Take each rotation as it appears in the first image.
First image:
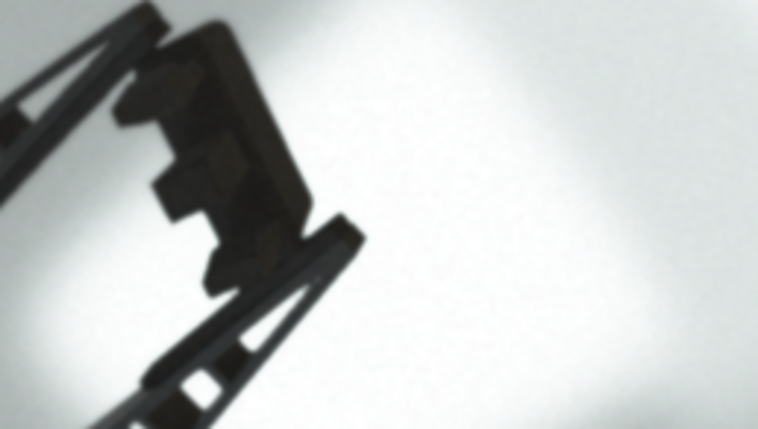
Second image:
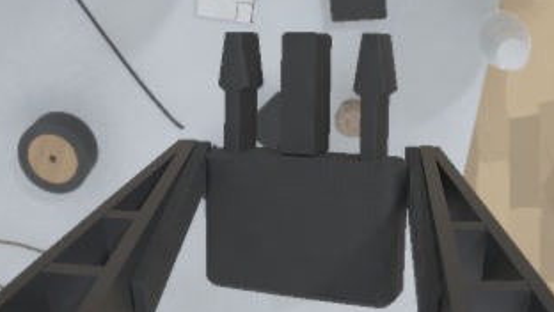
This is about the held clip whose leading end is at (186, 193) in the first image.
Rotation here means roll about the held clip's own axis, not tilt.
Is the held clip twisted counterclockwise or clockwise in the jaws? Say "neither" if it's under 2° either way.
clockwise
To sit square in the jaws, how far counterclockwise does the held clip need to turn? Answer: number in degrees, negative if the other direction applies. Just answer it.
16.7
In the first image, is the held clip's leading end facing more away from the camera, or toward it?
toward
